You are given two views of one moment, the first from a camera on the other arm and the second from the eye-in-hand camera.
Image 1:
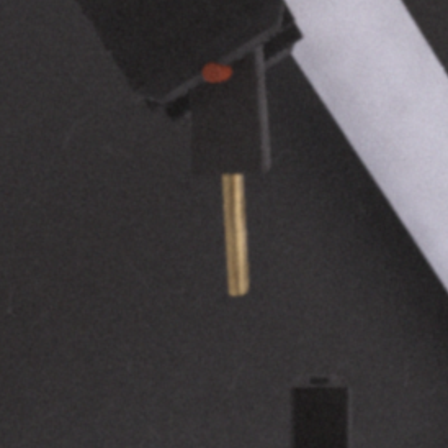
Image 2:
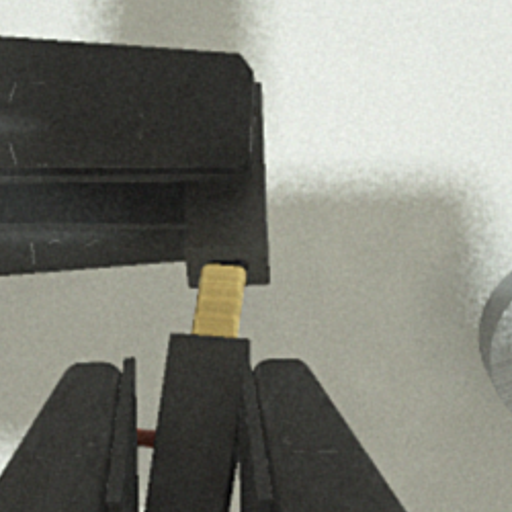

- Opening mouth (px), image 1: (320, 380)
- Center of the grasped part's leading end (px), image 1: (238, 291)
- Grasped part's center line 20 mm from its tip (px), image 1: (228, 98)
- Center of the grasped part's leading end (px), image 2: (223, 272)
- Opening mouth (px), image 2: (227, 266)
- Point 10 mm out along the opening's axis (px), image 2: (228, 333)
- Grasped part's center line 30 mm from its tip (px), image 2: (188, 506)
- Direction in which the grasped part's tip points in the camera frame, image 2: [0.10, -0.69, 0.72]
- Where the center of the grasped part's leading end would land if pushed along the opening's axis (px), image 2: (223, 207)
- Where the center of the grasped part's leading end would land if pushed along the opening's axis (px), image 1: (239, 380)
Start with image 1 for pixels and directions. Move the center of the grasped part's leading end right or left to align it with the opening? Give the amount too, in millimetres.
Right, 8.7 mm
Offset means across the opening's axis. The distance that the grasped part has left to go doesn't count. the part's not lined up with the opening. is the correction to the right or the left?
to the right
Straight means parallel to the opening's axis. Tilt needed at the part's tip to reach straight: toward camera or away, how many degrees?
Toward, 6°
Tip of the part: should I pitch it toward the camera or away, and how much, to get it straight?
Toward, 6°
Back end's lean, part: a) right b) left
b
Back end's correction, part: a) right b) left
a
